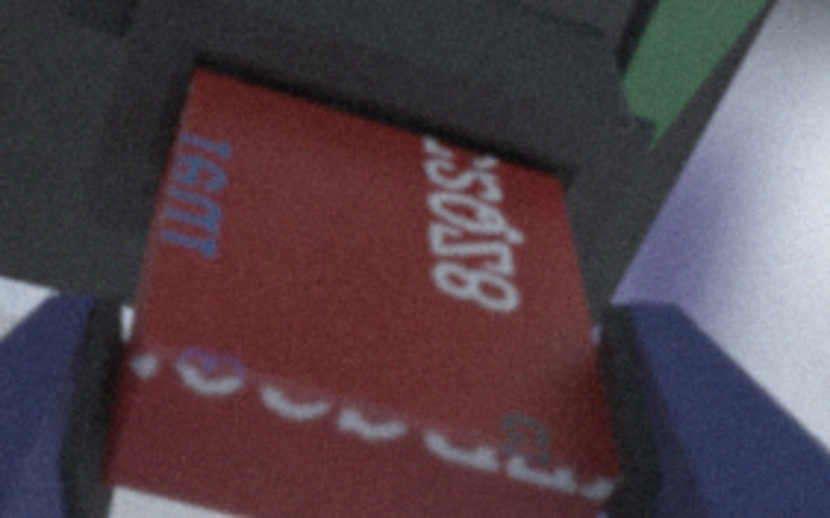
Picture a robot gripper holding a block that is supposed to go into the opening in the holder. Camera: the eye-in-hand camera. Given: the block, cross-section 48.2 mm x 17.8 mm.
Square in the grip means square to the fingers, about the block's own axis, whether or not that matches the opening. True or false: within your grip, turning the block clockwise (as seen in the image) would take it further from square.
True
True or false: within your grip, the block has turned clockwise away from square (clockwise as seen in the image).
True
